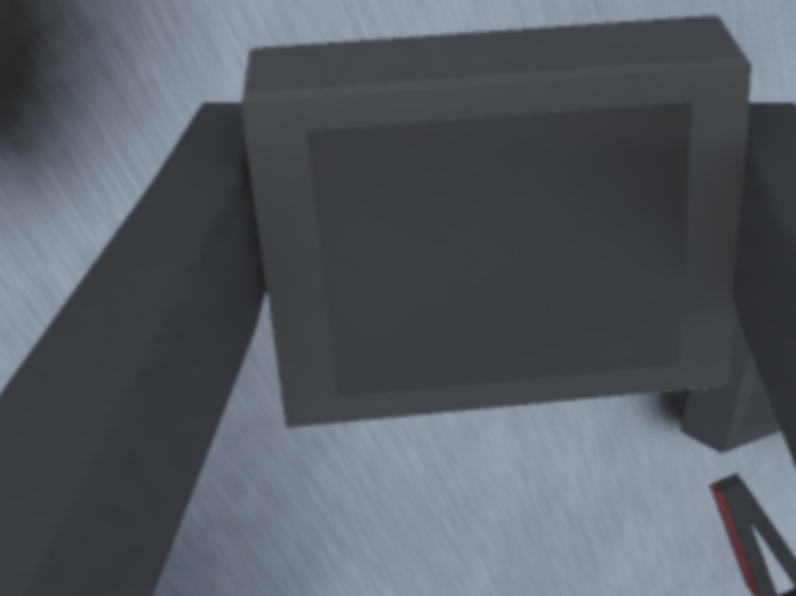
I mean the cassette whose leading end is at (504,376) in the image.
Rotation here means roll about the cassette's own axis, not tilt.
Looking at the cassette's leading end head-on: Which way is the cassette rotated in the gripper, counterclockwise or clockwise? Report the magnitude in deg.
clockwise, 6 degrees

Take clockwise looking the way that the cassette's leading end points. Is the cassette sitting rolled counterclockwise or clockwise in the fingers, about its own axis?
counterclockwise

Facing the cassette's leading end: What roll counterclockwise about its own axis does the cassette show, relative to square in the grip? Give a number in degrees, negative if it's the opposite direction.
-6

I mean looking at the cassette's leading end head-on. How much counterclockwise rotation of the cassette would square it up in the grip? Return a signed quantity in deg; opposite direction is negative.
6
